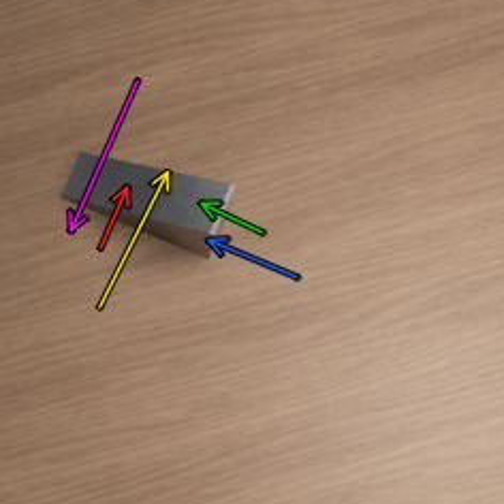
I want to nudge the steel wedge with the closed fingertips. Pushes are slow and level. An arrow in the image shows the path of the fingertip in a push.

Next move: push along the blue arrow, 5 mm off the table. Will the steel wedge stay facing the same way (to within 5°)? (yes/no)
yes
